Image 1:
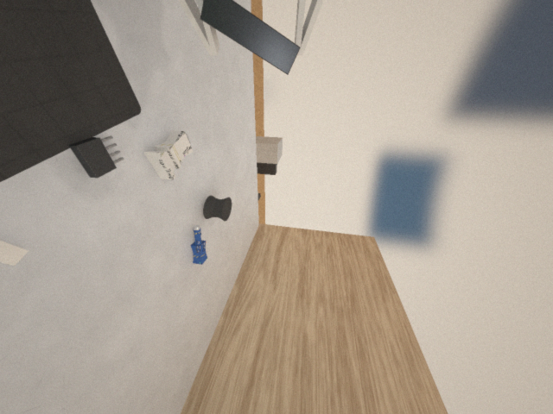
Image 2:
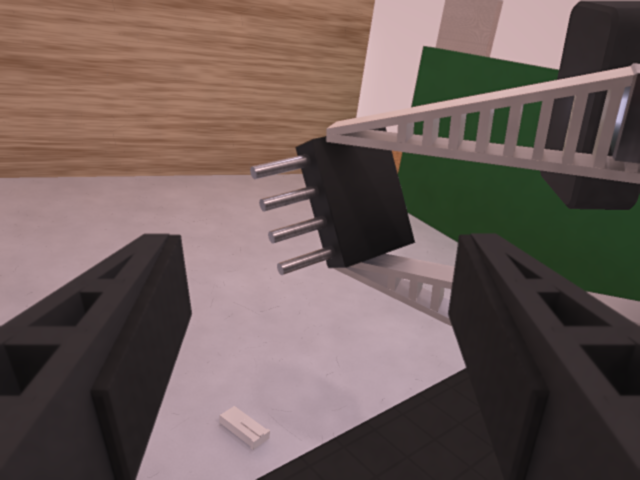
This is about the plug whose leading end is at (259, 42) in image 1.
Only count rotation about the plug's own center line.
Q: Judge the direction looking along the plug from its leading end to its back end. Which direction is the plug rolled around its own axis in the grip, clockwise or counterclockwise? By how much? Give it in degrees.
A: Counterclockwise, 27 deg
